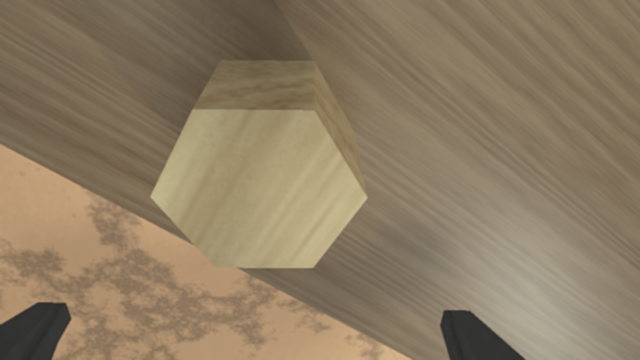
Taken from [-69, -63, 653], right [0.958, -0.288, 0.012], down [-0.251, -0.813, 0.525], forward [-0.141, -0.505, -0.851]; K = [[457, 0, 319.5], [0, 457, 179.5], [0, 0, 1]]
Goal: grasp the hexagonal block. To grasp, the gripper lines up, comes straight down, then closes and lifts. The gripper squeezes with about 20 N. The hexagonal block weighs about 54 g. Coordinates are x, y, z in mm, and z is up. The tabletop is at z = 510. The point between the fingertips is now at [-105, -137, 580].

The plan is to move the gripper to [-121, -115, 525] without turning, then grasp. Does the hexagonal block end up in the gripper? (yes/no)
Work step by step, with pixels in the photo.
Open fingertips: [64, 134] and [339, 142]
Their height above the table: 15 mm
Way in: a finger hits the hexagonal block at [344, 176].
Answer: no

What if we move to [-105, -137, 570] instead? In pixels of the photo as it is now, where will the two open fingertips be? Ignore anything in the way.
[89, 277] and [431, 284]

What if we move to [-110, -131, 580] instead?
[35, 295] and [417, 302]
